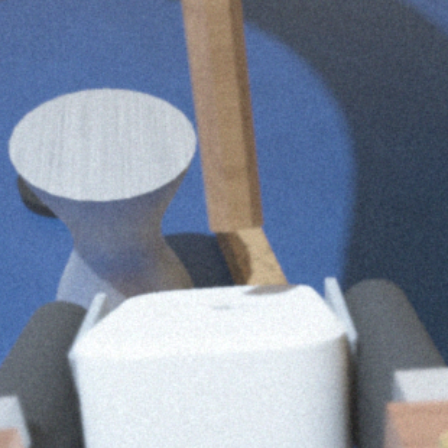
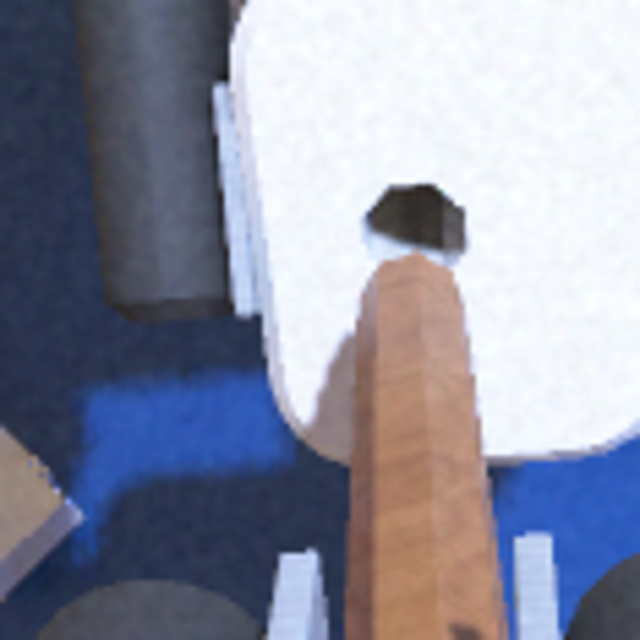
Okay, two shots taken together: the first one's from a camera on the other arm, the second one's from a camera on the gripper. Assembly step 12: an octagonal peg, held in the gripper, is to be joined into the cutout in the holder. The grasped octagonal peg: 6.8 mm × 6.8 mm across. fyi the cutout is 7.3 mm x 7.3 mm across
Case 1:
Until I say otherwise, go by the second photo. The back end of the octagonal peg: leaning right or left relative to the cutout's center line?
Right
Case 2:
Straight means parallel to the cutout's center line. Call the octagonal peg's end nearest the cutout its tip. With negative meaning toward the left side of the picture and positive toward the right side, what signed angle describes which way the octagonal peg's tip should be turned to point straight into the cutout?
+1.6°
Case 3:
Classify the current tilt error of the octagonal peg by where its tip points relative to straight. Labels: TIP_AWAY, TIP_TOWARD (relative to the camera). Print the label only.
TIP_AWAY
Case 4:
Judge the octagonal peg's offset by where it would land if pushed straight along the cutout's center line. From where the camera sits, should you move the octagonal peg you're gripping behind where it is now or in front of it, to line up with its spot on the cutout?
In front
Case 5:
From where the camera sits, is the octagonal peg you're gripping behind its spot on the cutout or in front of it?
Behind
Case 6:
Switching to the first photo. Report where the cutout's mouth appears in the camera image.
(240, 304)
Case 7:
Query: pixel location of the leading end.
(236, 227)
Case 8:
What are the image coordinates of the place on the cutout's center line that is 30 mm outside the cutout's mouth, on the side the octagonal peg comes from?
(223, 68)
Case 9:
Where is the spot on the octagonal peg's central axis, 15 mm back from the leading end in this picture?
(223, 109)
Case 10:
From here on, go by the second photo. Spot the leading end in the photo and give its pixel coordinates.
(411, 304)
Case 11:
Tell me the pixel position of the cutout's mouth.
(415, 236)
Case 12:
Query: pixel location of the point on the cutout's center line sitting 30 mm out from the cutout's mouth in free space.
(404, 390)
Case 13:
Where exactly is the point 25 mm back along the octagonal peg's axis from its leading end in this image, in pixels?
(417, 415)
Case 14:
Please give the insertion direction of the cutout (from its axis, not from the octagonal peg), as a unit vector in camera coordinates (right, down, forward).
[-0.03, -0.46, 0.89]
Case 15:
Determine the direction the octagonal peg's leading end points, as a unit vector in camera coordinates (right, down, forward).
[-0.07, -0.39, 0.92]
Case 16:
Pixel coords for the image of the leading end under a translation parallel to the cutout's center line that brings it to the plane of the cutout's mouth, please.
(415, 257)
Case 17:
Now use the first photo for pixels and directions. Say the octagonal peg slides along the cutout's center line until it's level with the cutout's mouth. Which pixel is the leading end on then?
(241, 302)
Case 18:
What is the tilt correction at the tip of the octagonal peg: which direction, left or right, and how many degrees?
Left, 2.5°
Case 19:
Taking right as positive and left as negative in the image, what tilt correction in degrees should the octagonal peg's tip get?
-2.5°
